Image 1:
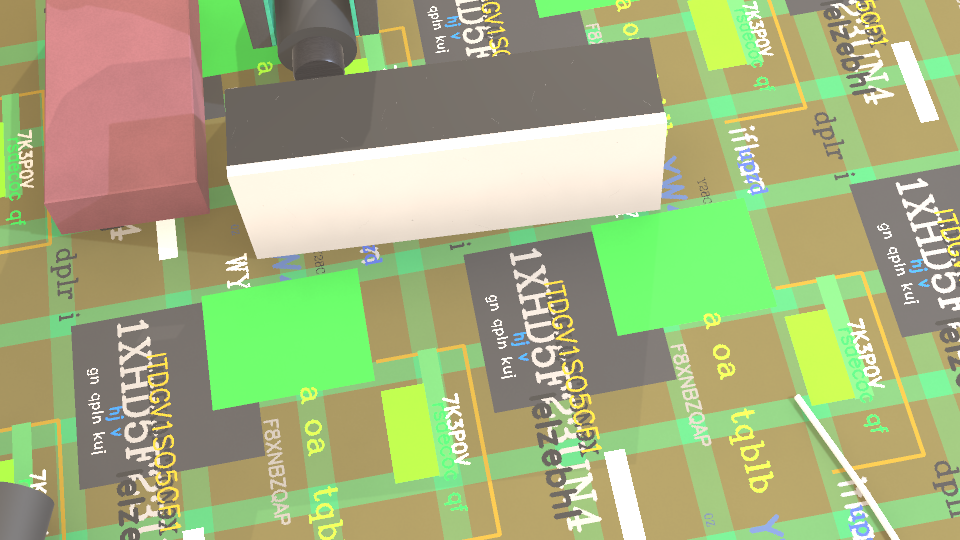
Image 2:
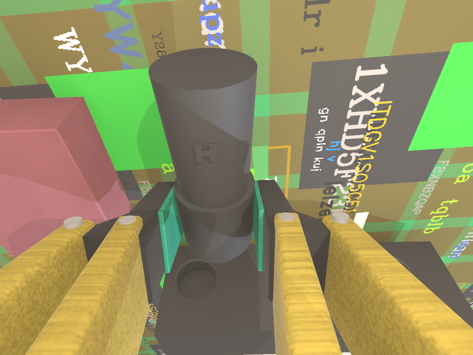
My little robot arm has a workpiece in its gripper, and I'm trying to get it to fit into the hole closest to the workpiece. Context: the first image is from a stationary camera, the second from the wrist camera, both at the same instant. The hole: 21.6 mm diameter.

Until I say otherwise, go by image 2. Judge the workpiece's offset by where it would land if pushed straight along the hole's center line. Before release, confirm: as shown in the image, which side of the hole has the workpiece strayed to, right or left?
Right
